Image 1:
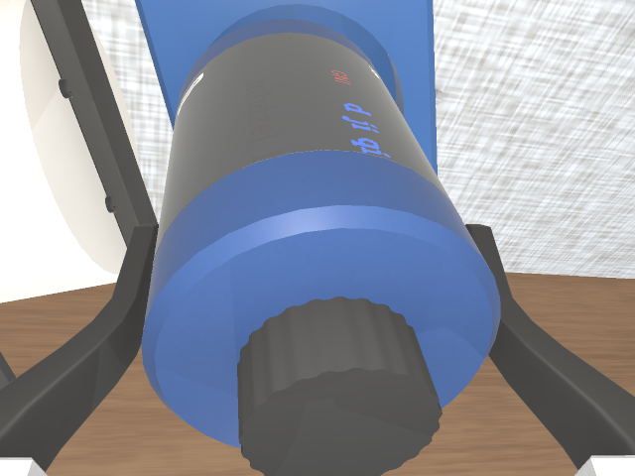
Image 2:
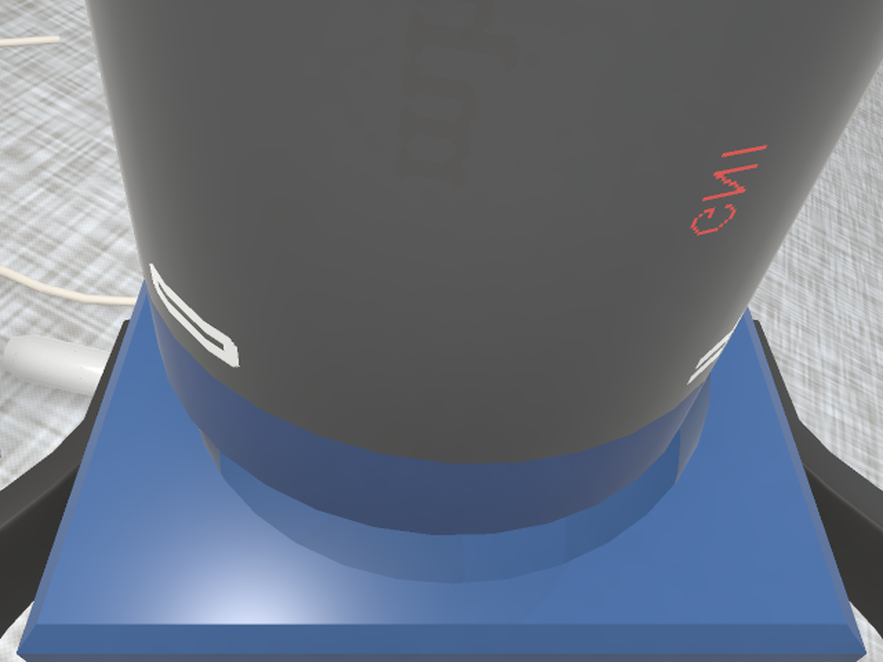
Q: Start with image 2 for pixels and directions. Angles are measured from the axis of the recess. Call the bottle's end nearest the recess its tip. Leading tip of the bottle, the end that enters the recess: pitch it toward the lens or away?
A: Away
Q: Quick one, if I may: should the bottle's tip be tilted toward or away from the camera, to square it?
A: Away
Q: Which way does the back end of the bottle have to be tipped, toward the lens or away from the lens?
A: Toward the lens
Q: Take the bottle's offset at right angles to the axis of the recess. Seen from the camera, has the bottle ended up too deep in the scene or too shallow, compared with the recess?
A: Too shallow
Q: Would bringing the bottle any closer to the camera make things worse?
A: Yes
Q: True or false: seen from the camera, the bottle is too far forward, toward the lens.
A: True
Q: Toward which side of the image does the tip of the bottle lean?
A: Left
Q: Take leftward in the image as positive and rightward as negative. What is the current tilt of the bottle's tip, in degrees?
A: 7°
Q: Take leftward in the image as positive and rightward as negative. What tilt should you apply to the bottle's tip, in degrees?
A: -7°
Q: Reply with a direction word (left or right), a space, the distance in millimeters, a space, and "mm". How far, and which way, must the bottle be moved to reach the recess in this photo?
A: right 1.9 mm
